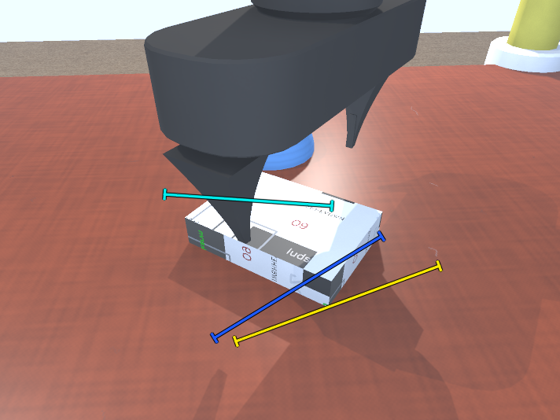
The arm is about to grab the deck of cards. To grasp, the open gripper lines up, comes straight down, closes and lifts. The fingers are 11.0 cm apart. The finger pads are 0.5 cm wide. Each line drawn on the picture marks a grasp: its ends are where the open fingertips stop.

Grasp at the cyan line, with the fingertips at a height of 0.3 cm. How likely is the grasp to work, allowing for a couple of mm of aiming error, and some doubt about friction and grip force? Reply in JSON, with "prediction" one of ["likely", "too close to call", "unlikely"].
{"prediction": "unlikely"}
